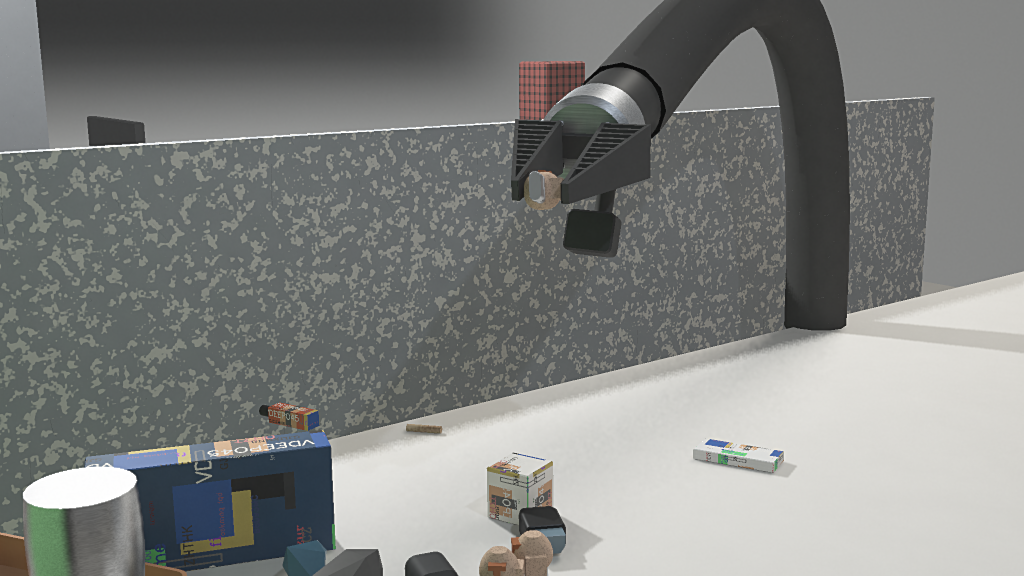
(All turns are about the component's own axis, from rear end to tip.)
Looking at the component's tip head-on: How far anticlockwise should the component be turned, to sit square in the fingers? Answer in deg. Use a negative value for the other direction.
-7.5
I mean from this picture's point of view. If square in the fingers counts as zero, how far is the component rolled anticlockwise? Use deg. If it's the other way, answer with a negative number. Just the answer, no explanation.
+7.5
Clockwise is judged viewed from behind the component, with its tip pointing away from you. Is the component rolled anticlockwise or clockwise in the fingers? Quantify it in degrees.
clockwise, 7.5°
